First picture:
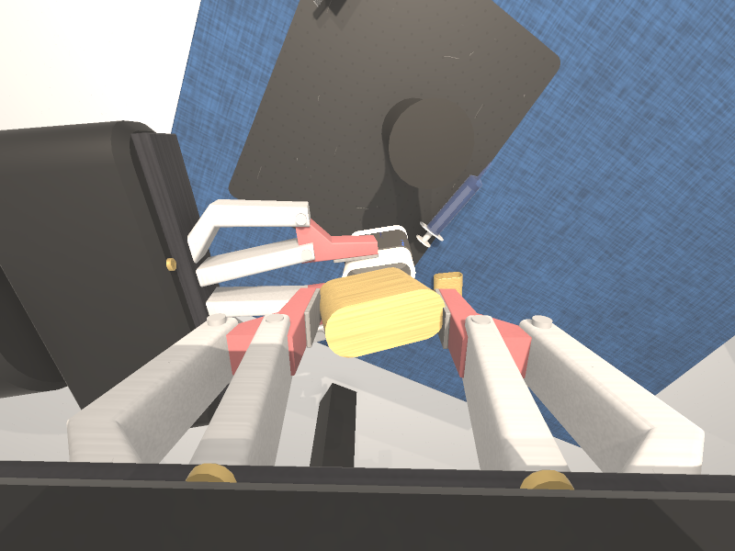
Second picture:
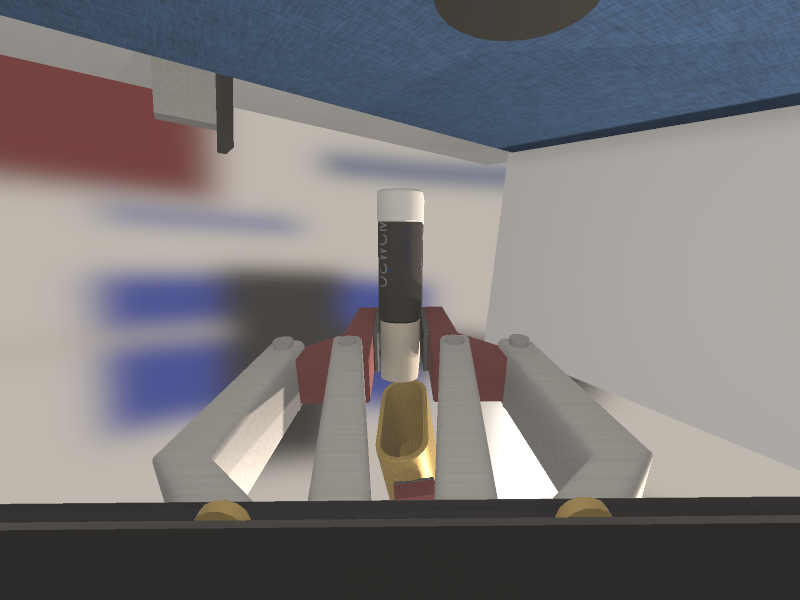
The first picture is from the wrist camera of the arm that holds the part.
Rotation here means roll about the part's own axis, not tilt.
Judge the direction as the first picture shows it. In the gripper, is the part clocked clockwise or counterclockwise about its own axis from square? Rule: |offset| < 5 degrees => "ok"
Counterclockwise
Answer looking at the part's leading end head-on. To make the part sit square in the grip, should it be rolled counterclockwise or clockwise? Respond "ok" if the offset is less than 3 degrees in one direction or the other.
Counterclockwise
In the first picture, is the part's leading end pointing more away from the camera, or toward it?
Away
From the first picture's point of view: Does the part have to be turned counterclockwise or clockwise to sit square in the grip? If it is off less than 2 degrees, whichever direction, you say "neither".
Clockwise
